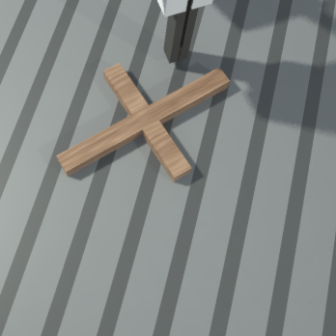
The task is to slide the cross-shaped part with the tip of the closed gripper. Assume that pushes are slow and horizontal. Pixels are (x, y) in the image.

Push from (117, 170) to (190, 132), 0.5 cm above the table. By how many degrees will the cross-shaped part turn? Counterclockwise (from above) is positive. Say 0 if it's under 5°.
32
